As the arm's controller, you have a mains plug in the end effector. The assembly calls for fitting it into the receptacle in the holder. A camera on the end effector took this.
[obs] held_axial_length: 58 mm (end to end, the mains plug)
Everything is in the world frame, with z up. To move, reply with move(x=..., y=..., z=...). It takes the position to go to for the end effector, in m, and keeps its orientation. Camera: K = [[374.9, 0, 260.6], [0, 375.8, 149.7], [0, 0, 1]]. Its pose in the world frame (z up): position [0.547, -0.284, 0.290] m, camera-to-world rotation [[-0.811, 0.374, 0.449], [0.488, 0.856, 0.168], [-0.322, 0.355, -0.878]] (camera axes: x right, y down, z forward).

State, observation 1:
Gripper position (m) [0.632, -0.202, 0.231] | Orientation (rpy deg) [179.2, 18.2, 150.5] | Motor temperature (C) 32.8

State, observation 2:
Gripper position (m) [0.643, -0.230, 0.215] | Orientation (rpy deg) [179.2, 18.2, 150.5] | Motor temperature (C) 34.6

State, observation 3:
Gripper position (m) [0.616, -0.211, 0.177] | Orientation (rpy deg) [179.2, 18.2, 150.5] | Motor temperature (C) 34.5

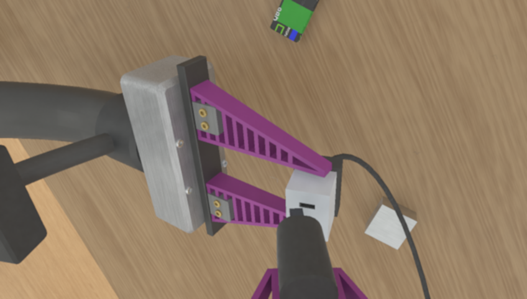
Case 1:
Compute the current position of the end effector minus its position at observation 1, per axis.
[-0.016, -0.009, -0.054]
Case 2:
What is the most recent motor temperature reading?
34.5 C
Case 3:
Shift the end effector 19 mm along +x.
move(x=0.635, y=-0.211, z=0.177)
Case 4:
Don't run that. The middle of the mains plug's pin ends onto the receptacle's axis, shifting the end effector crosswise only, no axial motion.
move(x=0.612, y=-0.209, z=0.177)
